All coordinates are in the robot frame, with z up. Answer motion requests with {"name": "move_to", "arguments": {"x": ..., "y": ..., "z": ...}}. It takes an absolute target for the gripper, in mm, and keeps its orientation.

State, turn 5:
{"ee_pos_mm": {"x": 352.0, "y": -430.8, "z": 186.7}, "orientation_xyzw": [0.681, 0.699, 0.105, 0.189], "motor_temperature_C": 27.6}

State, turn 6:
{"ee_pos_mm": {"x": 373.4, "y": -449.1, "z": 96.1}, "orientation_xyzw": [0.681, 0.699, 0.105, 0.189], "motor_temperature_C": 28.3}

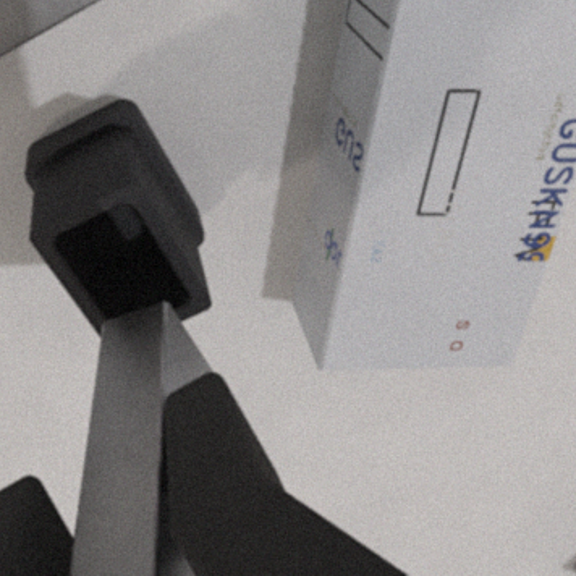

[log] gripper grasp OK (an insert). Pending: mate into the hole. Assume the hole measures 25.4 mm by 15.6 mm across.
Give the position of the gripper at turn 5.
{"x": 352.0, "y": -430.8, "z": 186.7}
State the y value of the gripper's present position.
-449.1 mm
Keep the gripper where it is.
{"name": "move_to", "arguments": {"x": 373.4, "y": -449.1, "z": 96.1}}
